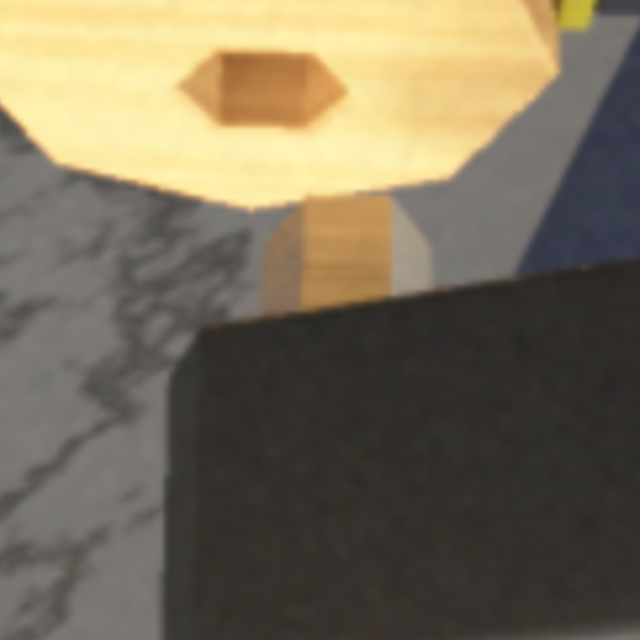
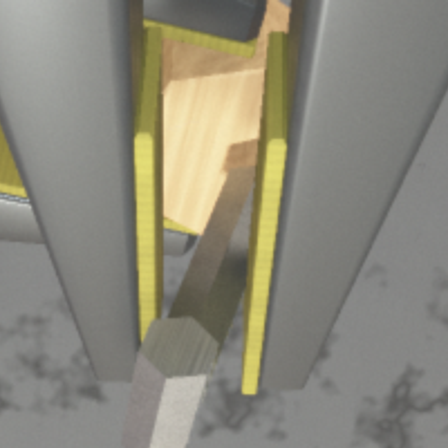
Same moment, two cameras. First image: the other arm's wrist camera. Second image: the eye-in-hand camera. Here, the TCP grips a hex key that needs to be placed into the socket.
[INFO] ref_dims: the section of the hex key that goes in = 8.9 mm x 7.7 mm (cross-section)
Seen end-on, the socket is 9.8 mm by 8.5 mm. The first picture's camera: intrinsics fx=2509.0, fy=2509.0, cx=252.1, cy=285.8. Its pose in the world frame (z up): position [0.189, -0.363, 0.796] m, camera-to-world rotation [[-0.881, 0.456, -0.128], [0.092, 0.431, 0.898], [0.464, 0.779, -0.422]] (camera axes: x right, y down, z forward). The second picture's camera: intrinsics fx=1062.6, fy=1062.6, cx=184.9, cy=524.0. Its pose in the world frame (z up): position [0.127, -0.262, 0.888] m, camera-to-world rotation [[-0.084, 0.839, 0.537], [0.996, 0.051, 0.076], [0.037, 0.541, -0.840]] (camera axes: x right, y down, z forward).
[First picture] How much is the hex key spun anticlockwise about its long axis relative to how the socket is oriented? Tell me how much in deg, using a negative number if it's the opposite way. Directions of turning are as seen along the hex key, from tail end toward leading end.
3
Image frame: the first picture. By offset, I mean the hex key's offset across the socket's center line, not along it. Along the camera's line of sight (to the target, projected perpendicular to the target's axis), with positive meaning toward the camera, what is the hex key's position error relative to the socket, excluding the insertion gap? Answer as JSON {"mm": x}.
{"mm": 1}
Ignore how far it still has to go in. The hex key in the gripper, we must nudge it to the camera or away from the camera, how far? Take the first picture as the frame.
Away from the camera, 1 mm.
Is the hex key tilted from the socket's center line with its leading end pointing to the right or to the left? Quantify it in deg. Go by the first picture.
0°
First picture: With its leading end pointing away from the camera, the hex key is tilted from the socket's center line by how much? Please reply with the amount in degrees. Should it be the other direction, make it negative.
16
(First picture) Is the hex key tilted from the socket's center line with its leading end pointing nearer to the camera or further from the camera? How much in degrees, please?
further, 16°
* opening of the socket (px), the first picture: (262, 95)
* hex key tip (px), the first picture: (347, 238)
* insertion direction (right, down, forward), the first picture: [0.03, -0.89, 0.45]
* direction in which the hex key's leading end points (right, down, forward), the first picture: [0.04, -0.74, 0.68]
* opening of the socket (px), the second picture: (255, 164)
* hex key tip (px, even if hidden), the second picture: (254, 187)
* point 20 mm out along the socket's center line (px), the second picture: (255, 270)
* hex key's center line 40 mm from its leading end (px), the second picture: (164, 411)
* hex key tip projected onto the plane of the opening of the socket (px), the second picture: (254, 137)
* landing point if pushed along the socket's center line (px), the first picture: (350, 85)
